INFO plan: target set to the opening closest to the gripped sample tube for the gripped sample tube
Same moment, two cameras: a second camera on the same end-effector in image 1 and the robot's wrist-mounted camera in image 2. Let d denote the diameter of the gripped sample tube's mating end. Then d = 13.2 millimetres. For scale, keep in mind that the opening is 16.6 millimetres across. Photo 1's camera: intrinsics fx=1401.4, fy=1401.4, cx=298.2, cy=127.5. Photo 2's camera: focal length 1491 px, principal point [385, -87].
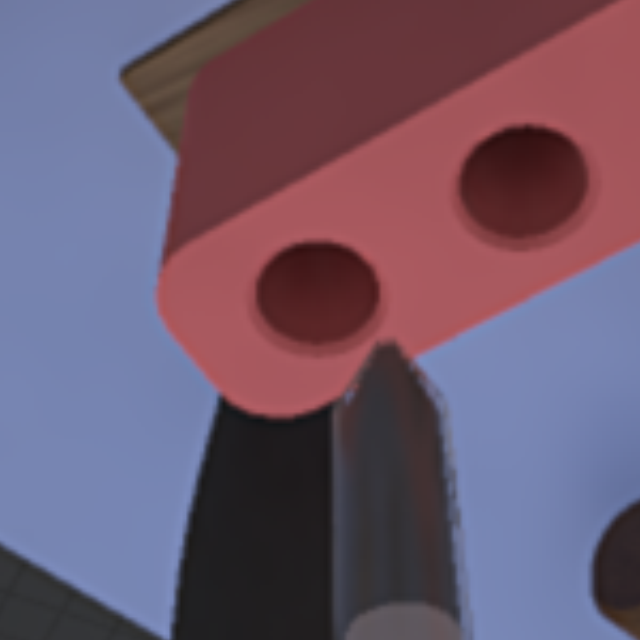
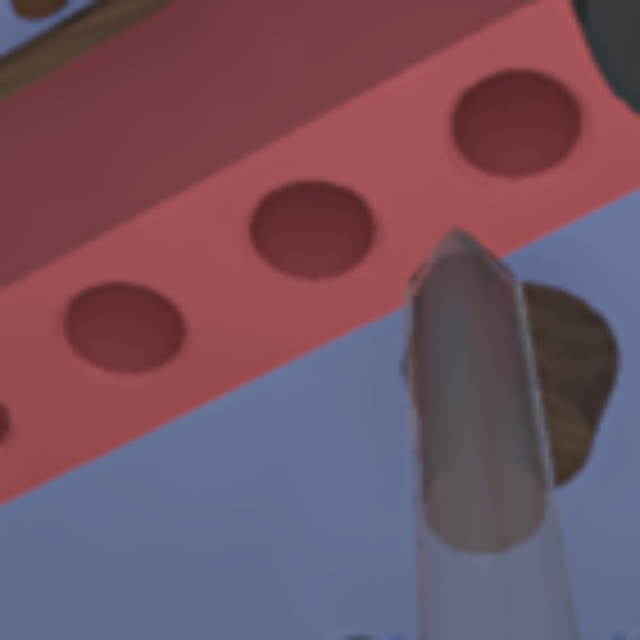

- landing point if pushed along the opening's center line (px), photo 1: [380, 273]
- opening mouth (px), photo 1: [317, 298]
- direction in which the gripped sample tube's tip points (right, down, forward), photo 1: [0.02, -0.53, 0.85]
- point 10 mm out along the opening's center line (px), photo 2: [523, 180]
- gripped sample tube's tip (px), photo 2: [456, 239]
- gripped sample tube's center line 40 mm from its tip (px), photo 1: [402, 624]
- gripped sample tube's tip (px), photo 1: [387, 347]
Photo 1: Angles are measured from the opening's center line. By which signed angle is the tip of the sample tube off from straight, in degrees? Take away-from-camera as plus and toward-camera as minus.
-5°
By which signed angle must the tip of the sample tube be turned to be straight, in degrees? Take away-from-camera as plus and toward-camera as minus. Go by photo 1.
+5°
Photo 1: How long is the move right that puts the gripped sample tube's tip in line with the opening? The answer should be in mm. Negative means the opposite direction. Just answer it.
-8.4
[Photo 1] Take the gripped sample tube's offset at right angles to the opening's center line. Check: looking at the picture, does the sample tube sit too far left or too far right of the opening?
Too far right
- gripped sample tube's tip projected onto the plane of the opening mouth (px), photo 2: [451, 156]
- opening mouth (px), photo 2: [517, 131]
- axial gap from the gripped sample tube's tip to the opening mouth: 16.2 mm
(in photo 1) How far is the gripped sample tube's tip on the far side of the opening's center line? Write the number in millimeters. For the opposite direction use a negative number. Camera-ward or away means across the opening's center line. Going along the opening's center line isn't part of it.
-3.4
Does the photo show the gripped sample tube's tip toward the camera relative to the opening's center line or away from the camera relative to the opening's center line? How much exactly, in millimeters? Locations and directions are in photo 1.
toward, 3.4 mm
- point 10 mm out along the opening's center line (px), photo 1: [318, 343]
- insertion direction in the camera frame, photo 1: [0.00, -0.46, 0.89]
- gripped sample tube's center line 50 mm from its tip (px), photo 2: [492, 576]
